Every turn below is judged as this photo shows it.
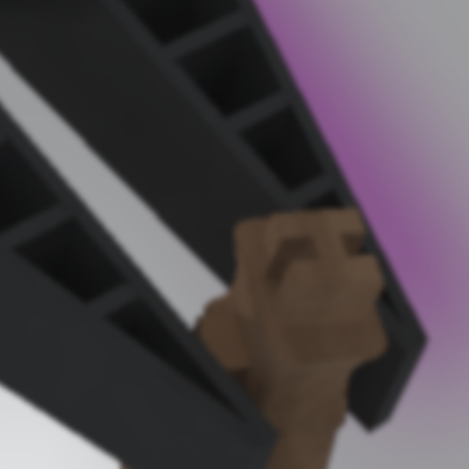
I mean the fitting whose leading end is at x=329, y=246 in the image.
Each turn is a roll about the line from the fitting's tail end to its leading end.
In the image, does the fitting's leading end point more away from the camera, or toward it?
Toward

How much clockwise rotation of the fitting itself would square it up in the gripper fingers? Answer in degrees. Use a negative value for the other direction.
-24.9

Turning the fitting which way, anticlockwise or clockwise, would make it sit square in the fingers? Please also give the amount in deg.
Anticlockwise, 24.9 degrees
